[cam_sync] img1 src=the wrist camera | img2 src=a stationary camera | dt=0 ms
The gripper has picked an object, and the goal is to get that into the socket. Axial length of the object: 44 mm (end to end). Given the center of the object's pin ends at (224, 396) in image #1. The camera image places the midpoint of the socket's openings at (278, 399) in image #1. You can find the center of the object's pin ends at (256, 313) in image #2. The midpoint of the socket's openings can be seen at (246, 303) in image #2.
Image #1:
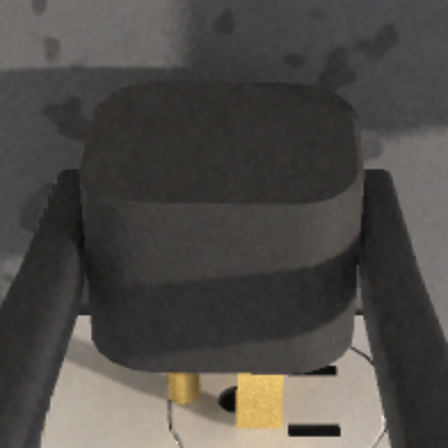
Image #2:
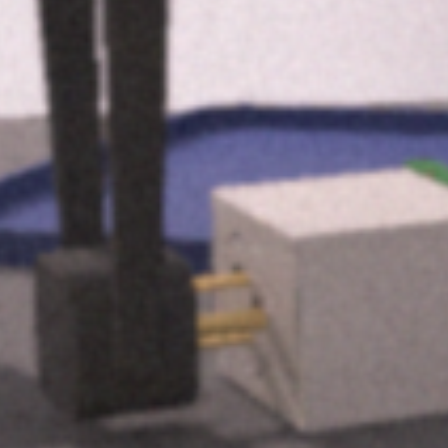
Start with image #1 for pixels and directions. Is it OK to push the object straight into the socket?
No. Shift the object 7.8 mm to the right and 0.6 mm nearer to the camera. Then push it straight in.
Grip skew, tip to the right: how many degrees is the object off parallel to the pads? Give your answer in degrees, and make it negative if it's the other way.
-1
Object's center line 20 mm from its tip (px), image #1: (224, 286)
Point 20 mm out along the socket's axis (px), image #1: (278, 290)
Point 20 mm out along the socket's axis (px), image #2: (156, 314)
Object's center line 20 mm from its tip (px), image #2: (165, 324)
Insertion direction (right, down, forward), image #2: [0.89, -0.07, 0.45]
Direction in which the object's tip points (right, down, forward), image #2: [0.90, -0.07, 0.43]
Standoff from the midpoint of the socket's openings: 0.3 mm
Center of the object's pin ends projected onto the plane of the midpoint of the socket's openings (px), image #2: (258, 313)
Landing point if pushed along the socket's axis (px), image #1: (224, 397)
